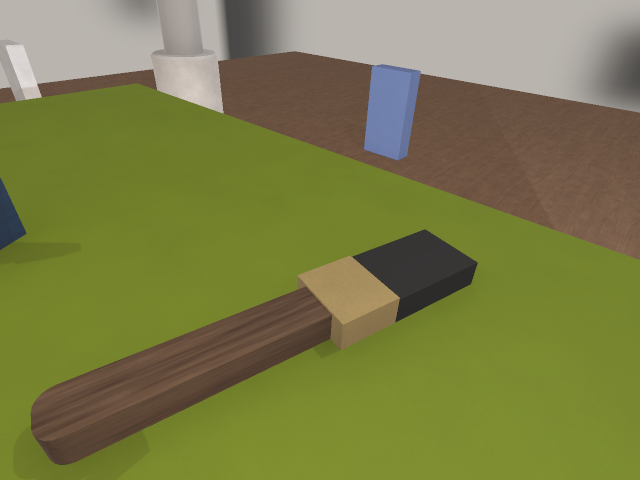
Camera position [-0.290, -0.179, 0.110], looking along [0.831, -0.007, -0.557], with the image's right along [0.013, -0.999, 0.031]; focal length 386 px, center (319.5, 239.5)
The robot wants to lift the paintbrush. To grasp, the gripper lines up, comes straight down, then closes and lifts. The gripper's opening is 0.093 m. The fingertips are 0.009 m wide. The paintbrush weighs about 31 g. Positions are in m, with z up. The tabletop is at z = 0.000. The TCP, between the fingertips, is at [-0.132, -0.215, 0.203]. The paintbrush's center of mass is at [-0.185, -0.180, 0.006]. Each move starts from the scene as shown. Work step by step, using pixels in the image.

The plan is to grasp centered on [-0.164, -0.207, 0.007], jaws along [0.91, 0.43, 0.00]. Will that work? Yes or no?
Open fingertips: [332, 223] and [456, 361]
Their height above the table: 0.007 m
Way in: clear.
The fingers overlap it by 0.005 m from their tips.
Width at the pads: 0.032 m
Once gripped, the pads press on it about 10° from head-on.
Weight: about 31 g
Center of mass: [316, 312], 0.033 m horizontally from the middle of where it's gripped
The pads can hold that.
Answer: Yes

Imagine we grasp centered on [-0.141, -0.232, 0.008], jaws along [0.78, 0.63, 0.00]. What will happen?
Open fingertips: [361, 206] and [524, 300]
Their height above the table: 0.008 m
Way in: clear.
The fingers overlap it by 0.004 m from their tips.
Width at the pads: 0.030 m
Once gripped, the pads press on it head-on.
Weight: about 31 g
Center of mass: [316, 312], 0.068 m horizontally from the middle of where it's gripped
The pads can hold that.
Answer: It's held firmly, and lifts cleanly.
